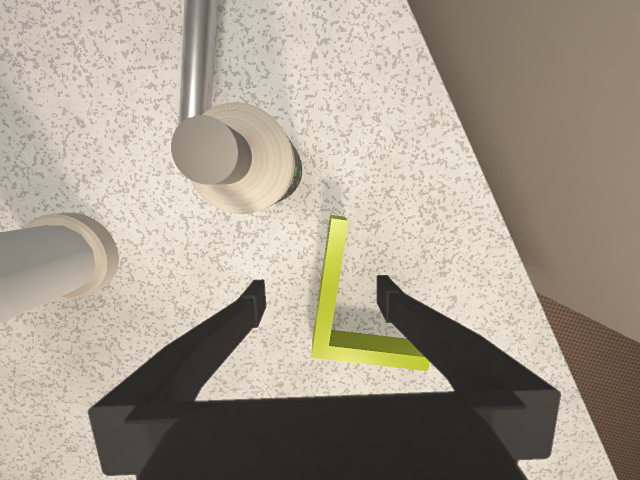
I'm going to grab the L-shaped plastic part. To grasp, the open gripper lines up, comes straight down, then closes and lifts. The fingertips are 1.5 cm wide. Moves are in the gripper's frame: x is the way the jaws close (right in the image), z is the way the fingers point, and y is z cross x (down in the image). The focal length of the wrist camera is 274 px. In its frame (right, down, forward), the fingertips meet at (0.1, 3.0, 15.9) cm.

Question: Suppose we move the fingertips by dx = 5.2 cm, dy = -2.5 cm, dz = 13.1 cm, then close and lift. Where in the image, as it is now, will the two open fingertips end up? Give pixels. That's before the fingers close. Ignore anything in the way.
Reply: (338, 218) and (400, 216)

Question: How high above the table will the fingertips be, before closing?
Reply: 1.2 cm

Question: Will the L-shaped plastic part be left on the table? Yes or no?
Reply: Yes

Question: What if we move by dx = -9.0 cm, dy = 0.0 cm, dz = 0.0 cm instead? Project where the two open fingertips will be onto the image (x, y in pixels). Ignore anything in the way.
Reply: (109, 299) and (220, 295)

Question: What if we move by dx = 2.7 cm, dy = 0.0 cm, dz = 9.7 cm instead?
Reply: (314, 251) and (383, 248)

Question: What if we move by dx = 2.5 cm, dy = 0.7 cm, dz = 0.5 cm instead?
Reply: (309, 298) and (415, 294)

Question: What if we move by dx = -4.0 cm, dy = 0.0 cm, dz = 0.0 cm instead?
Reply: (195, 295) and (306, 291)

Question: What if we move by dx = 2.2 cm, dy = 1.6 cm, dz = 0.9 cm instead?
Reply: (306, 310) and (408, 307)

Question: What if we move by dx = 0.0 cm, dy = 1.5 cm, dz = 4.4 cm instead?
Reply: (277, 289) and (363, 286)

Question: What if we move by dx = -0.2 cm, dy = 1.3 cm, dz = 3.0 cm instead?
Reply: (272, 293) and (364, 290)

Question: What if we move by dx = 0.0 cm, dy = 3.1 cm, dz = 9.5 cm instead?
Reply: (286, 284) and (354, 282)
